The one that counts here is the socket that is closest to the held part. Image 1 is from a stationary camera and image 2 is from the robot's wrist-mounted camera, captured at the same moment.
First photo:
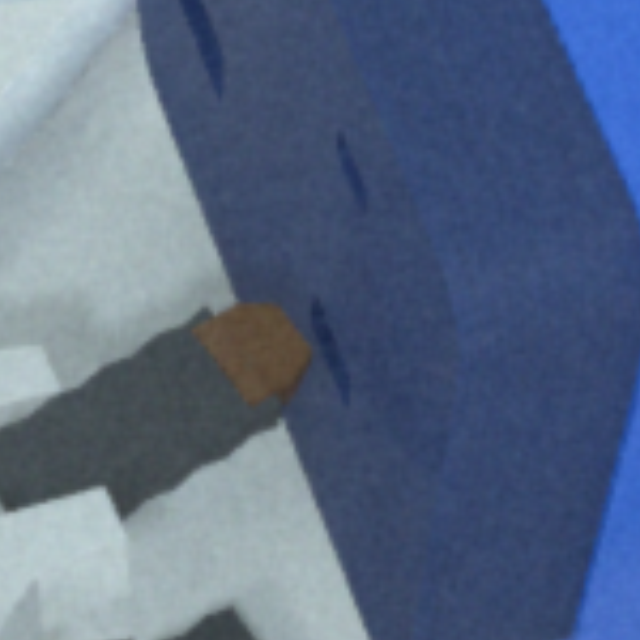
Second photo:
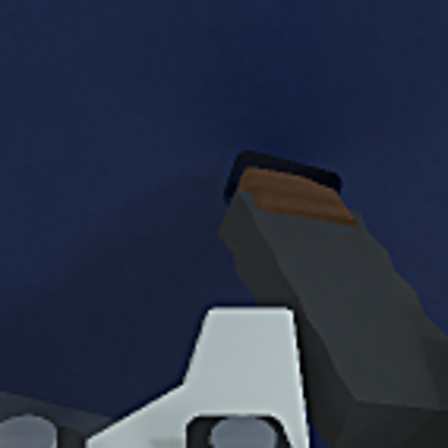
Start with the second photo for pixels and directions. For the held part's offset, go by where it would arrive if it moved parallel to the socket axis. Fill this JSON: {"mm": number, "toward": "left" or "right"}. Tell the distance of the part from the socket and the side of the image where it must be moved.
{"mm": 1.4, "toward": "right"}
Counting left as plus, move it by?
-1.4 mm
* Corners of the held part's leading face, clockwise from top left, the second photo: (246, 165), (305, 177), (291, 209), (232, 198)
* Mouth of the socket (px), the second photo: (282, 190)
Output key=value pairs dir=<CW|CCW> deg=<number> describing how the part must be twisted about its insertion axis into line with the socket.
dir=CCW deg=4
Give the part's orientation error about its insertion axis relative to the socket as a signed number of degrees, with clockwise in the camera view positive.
4°
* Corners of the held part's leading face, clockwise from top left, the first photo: (275, 301), (313, 351), (310, 367), (272, 318)
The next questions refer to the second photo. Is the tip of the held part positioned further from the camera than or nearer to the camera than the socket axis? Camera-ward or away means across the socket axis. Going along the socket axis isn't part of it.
Nearer
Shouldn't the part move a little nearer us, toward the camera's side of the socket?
No
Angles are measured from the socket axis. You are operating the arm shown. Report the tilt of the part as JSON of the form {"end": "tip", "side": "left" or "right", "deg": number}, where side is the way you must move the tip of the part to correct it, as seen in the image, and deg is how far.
{"end": "tip", "side": "right", "deg": 15}
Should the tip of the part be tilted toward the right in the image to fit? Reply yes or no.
yes
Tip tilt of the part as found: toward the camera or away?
As found, the tip is tilted 7° toward the camera.
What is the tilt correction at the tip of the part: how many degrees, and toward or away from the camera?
7° away from the camera
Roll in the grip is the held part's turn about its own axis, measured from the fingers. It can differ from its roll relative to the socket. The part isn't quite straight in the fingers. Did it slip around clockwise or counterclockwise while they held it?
It slipped around clockwise, 21 degrees.
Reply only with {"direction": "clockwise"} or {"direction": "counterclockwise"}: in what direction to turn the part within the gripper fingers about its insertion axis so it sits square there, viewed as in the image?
{"direction": "counterclockwise"}
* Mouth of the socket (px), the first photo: (330, 351)
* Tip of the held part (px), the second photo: (269, 187)
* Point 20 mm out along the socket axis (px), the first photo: (154, 400)
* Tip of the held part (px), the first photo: (292, 334)
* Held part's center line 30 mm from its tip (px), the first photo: (62, 474)
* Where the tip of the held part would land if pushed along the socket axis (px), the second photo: (267, 171)
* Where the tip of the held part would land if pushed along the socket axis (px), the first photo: (324, 326)
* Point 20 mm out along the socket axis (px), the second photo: (294, 292)
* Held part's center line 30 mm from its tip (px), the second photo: (381, 376)
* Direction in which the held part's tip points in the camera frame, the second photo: [-0.27, -0.40, 0.88]
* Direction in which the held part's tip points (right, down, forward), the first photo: [0.82, -0.49, 0.30]
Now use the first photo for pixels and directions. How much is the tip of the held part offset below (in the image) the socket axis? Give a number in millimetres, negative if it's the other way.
-2.8
